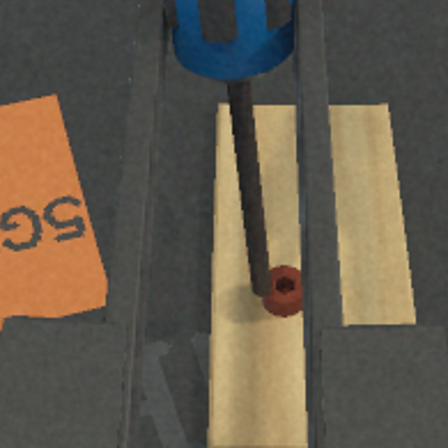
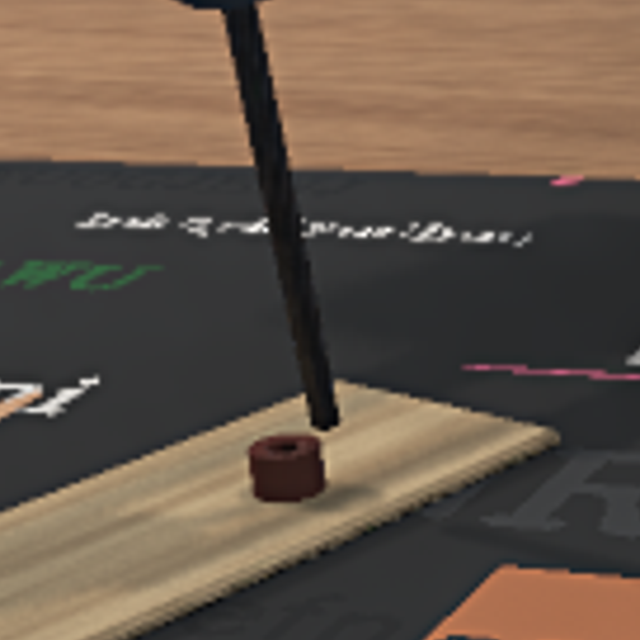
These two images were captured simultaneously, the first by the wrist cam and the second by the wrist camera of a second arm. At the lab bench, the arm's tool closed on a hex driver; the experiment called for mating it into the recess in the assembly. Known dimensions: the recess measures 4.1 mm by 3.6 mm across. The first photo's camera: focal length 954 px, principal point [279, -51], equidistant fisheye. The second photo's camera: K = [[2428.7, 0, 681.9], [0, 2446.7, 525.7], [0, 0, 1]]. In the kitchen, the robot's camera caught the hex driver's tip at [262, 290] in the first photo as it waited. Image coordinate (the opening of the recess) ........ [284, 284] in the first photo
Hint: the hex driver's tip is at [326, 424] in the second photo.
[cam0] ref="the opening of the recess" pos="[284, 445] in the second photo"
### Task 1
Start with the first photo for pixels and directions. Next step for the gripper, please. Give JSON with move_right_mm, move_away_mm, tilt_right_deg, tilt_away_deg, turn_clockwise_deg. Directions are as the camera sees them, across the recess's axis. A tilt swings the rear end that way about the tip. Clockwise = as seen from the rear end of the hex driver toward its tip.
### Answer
{"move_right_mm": 4.2, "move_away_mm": 3.3, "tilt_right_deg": 5, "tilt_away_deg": -10, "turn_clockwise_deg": -16}
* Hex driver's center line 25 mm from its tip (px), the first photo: [251, 196]
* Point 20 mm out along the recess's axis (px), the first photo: [288, 225]
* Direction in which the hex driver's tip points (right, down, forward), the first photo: [0.06, 0.88, 0.47]
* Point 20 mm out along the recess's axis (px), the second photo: [264, 282]
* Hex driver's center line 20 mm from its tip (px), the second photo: [294, 273]
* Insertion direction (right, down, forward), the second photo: [0.06, 0.93, 0.37]
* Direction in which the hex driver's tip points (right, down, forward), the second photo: [0.10, 0.83, 0.54]
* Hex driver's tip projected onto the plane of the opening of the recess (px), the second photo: [328, 444]
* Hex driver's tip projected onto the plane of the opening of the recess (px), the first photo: [262, 297]
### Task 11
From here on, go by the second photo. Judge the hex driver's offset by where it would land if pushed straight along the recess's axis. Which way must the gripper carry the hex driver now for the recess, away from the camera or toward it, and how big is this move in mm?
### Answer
Away from the camera, 1.3 mm.
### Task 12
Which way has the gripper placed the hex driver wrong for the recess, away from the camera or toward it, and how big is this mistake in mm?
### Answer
Toward the camera, 1.3 mm.
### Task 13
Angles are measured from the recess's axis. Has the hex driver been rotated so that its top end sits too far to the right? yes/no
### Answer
no
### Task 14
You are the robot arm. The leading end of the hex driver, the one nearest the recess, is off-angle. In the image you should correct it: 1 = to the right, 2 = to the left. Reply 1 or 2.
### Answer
2
